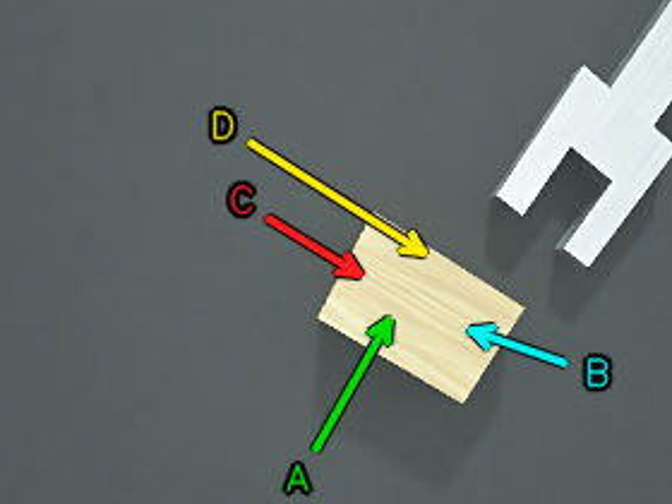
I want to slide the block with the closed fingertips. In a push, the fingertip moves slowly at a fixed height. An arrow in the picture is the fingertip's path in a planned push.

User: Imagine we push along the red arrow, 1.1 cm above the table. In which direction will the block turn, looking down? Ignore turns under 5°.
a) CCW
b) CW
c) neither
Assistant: c
